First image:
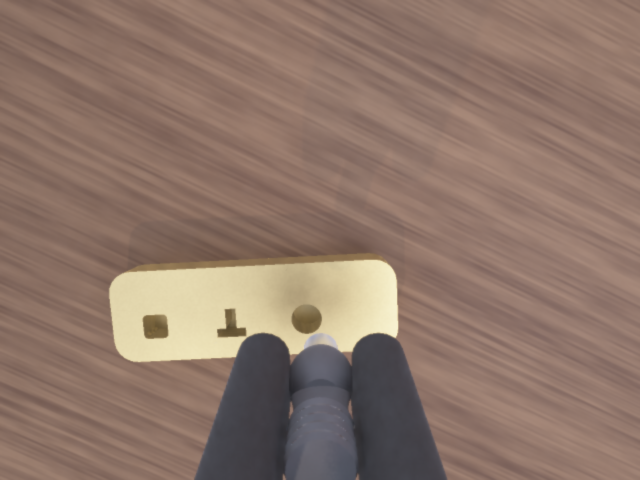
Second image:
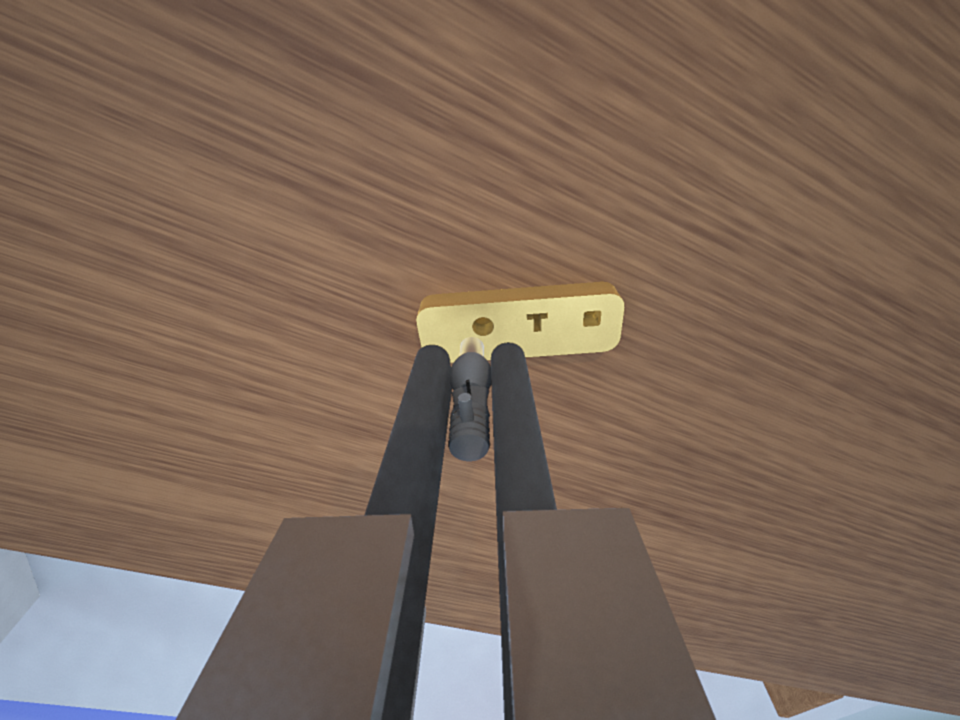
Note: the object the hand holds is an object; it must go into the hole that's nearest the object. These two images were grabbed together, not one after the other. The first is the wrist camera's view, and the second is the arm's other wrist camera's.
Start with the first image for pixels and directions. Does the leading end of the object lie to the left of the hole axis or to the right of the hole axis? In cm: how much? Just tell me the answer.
0.45 cm right
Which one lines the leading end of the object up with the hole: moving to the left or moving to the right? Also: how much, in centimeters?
0.45 cm left
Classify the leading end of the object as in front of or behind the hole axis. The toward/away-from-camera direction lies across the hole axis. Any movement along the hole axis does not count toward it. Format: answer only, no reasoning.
behind
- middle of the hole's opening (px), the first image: x=306, y=319
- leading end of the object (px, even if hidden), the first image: x=320, y=349
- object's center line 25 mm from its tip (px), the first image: x=320, y=390
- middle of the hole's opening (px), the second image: x=483, y=326
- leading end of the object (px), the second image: x=472, y=346
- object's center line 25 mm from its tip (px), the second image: x=470, y=386
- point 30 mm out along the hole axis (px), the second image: x=483, y=367
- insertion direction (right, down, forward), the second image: [-0.02, -0.58, 0.81]
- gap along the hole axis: 1.92 cm
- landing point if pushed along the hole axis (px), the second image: x=472, y=322
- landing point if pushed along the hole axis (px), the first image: x=320, y=326
